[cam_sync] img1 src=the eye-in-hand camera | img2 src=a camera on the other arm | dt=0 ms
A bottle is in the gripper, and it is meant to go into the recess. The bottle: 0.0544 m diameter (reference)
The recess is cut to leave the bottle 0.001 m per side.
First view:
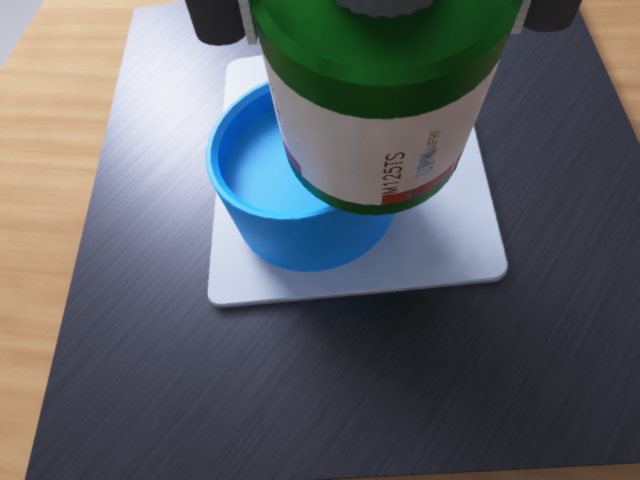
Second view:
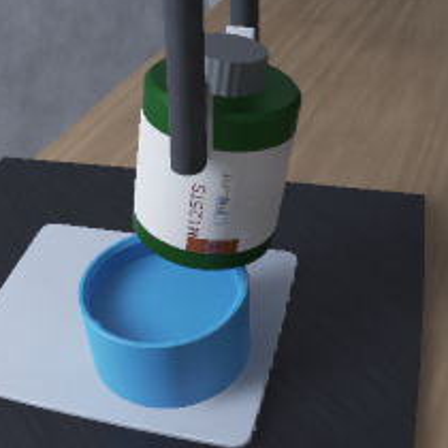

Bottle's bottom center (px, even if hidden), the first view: (372, 136)
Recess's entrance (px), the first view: (297, 138)
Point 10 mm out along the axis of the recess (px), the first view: (291, 117)
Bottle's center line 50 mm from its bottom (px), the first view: (381, 13)
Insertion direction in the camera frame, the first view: [0.16, 0.50, 0.85]
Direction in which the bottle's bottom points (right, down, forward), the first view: [0.06, 0.35, 0.94]
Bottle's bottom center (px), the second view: (202, 228)
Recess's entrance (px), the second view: (162, 282)
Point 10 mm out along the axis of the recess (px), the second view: (159, 262)
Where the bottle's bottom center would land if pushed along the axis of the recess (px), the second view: (204, 242)
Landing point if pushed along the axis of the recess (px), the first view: (373, 151)
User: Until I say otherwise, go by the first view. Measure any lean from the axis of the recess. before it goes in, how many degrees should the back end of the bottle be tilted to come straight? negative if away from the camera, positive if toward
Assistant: -10°
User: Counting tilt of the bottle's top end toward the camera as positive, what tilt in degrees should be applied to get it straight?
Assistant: -10°
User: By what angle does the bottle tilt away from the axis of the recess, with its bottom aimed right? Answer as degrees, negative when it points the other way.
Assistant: -4
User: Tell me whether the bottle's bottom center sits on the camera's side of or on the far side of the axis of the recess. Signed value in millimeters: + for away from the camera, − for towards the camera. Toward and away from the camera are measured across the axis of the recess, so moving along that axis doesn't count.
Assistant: -12.0
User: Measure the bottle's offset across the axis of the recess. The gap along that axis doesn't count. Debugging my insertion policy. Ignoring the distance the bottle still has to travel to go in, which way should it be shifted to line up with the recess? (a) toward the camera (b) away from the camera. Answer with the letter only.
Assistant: b
